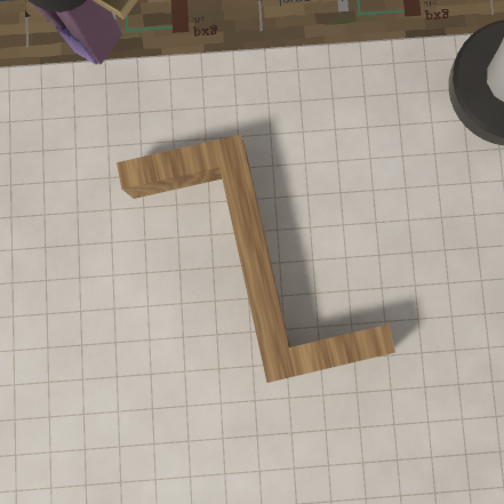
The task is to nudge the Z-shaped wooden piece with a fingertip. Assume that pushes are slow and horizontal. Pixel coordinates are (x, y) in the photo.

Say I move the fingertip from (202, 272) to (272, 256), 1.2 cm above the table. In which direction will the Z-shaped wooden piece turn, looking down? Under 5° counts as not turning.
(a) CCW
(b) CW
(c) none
c

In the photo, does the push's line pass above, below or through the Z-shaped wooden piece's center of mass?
Through it

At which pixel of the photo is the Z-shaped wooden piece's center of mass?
(255, 258)

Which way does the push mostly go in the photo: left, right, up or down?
right
